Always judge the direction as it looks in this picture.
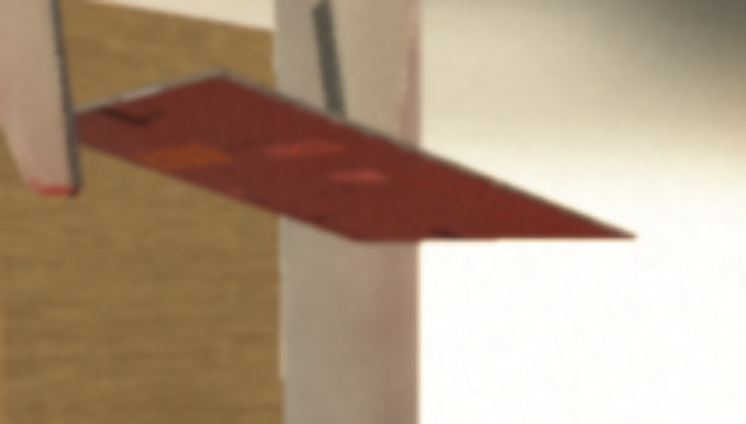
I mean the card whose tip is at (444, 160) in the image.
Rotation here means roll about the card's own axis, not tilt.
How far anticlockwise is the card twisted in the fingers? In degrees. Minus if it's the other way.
-16
